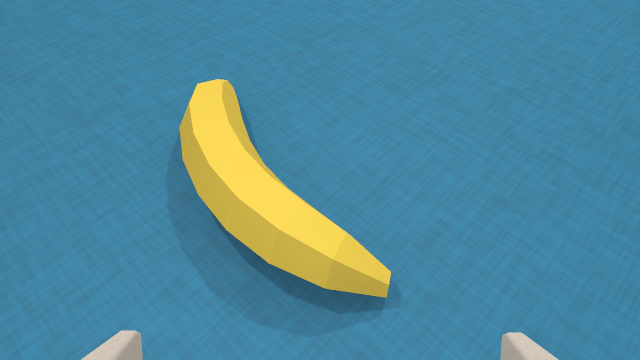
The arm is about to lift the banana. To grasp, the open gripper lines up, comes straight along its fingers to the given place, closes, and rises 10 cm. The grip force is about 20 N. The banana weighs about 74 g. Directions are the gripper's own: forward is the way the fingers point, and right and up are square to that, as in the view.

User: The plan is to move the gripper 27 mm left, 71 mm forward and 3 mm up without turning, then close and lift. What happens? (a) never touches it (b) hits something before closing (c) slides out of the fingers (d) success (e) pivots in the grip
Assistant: b

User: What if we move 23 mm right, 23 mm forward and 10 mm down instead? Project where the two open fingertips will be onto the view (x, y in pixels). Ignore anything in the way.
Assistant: (248, 341) and (543, 342)
